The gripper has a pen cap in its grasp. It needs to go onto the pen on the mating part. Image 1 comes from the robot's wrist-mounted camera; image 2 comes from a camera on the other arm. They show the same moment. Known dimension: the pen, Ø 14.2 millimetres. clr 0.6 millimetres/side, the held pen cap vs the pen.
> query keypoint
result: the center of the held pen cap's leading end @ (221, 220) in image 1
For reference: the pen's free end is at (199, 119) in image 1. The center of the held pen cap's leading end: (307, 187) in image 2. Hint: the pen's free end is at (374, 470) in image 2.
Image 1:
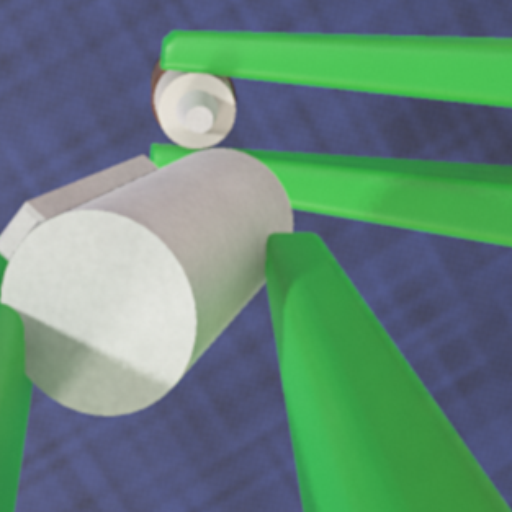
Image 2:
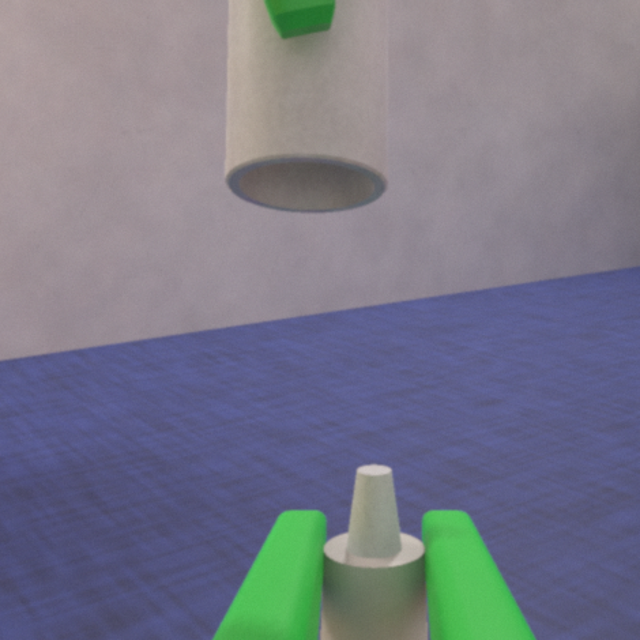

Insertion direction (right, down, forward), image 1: [-0.01, -0.12, 0.99]
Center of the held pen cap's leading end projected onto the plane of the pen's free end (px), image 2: (311, 475)
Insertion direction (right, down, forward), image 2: [0.00, 0.98, 0.22]
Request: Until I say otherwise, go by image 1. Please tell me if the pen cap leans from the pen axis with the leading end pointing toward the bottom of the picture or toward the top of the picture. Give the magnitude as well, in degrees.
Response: 2° down
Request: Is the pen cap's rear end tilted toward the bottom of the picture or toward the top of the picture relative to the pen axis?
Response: Up
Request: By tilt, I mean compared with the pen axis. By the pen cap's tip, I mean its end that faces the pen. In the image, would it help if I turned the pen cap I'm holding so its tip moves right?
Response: No
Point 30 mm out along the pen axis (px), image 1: (209, 153)
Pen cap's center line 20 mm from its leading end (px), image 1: (174, 255)
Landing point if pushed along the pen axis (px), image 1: (208, 168)
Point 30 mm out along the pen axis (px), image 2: (374, 224)
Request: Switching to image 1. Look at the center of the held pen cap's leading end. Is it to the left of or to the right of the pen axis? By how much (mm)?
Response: 1 mm right
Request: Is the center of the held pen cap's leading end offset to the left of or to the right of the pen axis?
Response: Right
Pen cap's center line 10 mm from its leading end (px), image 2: (307, 103)
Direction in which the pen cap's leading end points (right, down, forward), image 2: [0.00, 0.99, -0.11]
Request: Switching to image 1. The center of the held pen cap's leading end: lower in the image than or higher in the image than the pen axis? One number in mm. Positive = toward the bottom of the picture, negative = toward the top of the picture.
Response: 8
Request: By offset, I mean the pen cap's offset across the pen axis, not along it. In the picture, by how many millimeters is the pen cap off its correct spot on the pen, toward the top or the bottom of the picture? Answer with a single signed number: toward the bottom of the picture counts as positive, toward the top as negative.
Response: +8 mm
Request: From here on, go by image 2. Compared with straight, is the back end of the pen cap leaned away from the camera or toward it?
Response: Away from the camera
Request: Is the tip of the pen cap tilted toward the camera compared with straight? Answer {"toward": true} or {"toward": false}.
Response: {"toward": true}
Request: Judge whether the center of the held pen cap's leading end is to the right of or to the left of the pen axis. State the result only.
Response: Left
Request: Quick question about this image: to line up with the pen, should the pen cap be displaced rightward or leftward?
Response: It should be displaced rightward.
